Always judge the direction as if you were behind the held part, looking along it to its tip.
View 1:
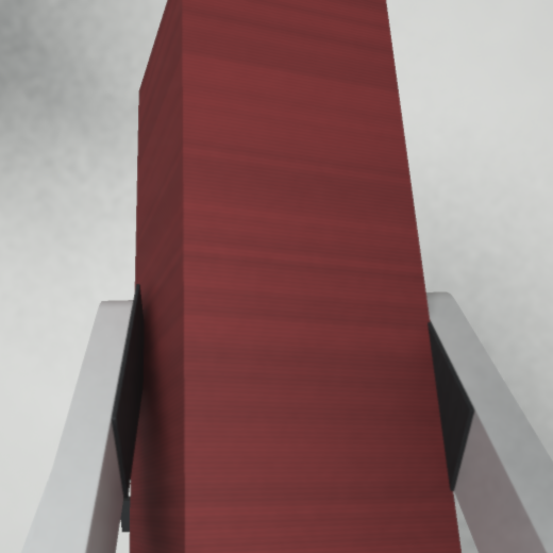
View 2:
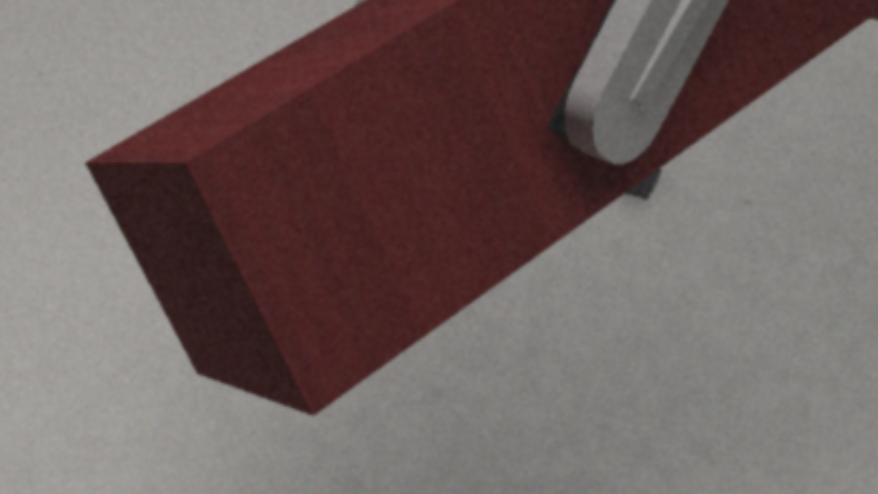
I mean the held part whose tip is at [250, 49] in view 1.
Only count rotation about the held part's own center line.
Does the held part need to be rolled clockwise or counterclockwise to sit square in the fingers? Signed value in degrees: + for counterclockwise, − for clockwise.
+18
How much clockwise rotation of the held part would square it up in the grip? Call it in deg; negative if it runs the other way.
-18
